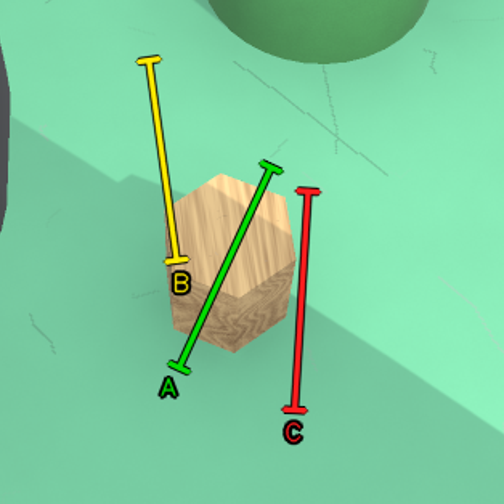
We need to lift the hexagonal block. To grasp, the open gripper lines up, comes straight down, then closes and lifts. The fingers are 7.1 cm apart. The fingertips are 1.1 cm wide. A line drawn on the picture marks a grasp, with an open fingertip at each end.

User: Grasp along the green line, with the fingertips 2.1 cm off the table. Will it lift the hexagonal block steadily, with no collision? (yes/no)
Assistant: yes
